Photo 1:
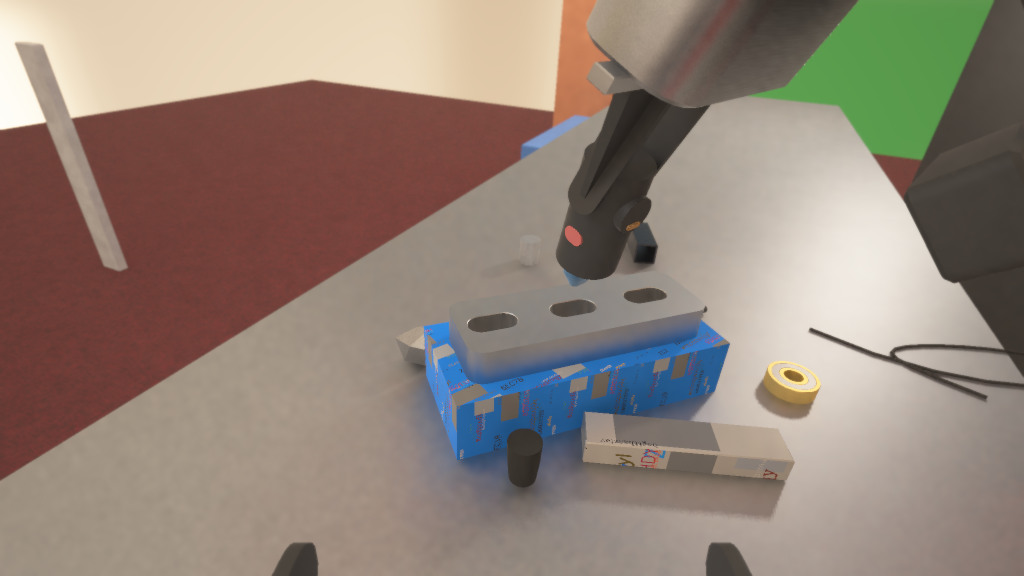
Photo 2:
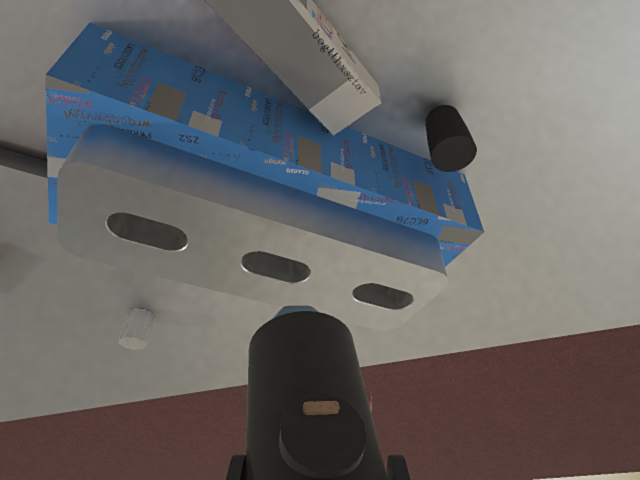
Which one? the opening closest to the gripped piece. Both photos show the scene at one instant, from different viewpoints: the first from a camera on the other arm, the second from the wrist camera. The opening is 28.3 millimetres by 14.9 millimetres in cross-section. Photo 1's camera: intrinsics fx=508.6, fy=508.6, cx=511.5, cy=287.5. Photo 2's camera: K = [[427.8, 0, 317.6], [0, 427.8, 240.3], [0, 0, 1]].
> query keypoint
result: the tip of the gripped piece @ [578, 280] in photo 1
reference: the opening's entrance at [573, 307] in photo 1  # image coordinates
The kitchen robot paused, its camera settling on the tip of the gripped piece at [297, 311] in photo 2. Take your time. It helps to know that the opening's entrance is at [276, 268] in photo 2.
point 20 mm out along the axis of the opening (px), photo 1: [577, 277]
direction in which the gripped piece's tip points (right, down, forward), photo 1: [-0.15, 0.69, 0.71]
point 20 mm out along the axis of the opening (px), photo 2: [272, 311]
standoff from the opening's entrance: 25.0 mm
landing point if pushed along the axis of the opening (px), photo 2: [300, 255]
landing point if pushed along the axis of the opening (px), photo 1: [573, 319]
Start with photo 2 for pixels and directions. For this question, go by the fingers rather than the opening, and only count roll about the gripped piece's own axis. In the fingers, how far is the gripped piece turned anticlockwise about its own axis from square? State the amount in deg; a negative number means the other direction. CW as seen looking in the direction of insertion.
-6
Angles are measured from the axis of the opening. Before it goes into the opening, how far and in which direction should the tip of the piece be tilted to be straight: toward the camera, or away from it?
16° toward the camera
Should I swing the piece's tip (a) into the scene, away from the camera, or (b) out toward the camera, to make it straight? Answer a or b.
b
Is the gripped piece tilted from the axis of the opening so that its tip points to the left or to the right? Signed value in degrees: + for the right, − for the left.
-5
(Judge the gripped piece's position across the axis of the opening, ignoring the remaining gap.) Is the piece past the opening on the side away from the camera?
No
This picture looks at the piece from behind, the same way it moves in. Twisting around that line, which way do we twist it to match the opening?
Clockwise.
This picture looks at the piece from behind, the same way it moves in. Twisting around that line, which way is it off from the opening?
Counterclockwise.
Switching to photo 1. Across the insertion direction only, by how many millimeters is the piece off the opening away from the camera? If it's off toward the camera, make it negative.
-12.5 mm
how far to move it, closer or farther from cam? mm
farther, 12.5 mm
